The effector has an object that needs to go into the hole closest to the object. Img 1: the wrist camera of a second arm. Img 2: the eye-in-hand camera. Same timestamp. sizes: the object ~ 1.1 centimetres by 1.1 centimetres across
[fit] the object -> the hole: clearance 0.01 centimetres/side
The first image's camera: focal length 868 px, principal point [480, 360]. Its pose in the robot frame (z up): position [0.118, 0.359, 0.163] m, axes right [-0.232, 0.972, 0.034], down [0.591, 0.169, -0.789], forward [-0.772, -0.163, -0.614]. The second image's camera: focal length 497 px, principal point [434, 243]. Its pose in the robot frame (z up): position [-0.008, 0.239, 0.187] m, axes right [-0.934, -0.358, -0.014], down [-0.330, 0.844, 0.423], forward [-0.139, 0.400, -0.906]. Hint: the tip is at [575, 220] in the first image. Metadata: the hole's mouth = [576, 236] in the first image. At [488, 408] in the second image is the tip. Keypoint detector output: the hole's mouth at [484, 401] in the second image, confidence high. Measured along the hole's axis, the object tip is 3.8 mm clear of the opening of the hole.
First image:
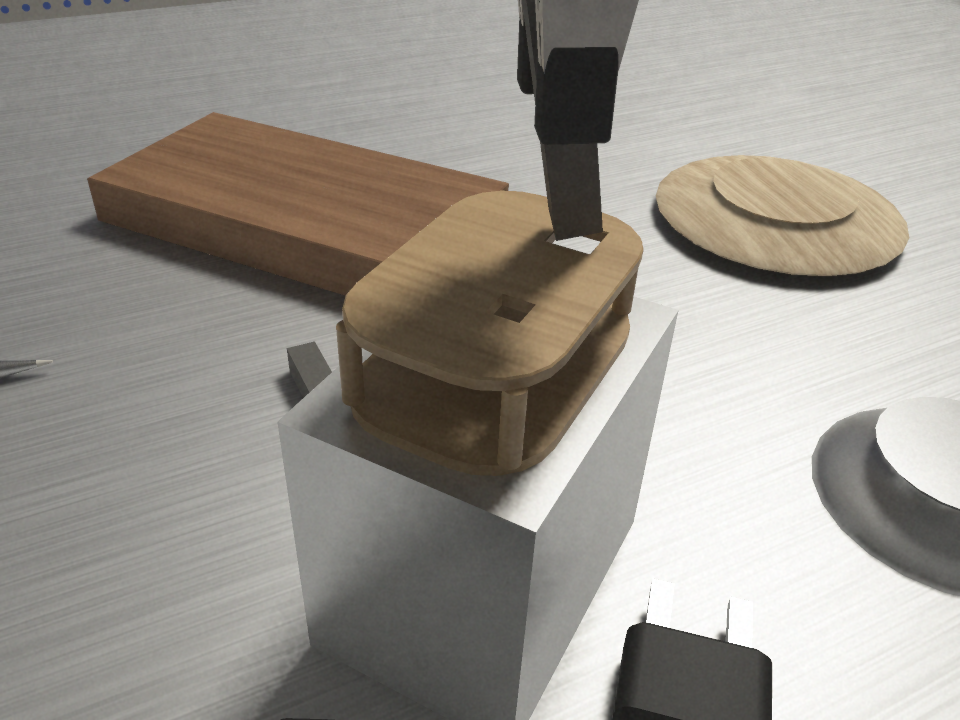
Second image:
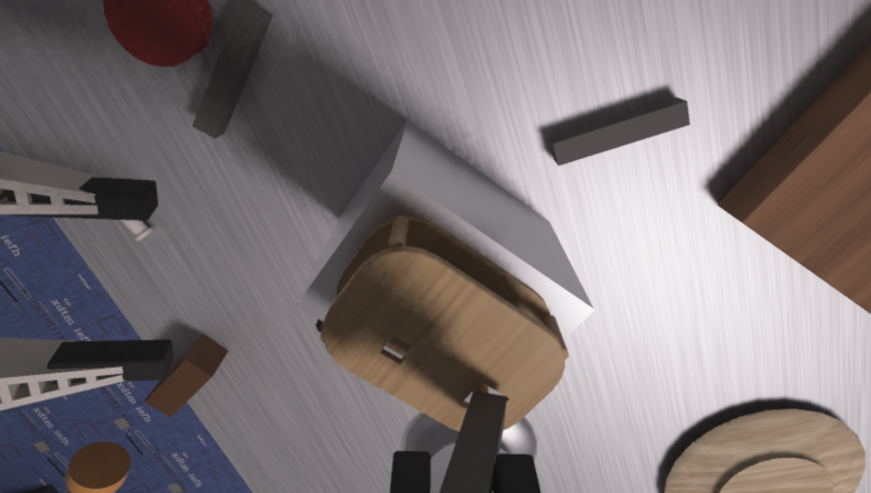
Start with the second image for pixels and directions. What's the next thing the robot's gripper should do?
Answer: Swing the object's rear end 11.0 deg to the right and 14.5 deg away from the viewer, pivoting on its tip. Twist it 33.8 deg clockwise, as seen from its rear end. Shift the object 1.0 mm to the left. Then push it straight in.
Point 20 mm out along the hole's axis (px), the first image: [586, 158]
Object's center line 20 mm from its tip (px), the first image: [568, 153]
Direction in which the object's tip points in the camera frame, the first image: [0.16, 0.60, 0.78]
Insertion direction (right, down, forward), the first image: [-0.03, 0.79, 0.61]
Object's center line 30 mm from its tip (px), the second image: [473, 467]
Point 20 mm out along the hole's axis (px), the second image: [489, 450]
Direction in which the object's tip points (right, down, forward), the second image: [0.23, -0.20, 0.95]
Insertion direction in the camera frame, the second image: [0.01, -0.42, 0.91]
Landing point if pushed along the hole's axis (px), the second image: [487, 400]
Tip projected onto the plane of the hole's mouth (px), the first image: [573, 234]
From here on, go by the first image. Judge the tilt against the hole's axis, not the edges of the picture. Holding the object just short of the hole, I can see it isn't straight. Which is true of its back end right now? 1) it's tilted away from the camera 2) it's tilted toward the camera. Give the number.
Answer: 2
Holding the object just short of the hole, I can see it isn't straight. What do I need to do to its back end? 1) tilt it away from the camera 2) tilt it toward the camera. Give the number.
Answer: 1
